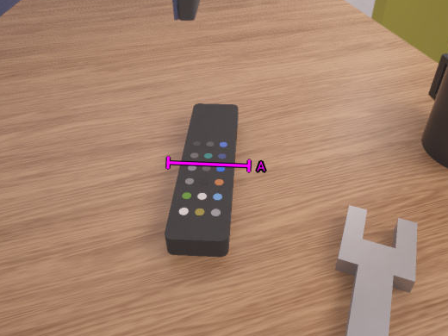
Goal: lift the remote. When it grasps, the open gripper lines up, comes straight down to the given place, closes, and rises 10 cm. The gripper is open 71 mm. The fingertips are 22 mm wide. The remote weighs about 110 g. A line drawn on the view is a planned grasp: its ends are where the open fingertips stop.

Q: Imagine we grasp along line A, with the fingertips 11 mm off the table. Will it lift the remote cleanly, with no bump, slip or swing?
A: Yes.
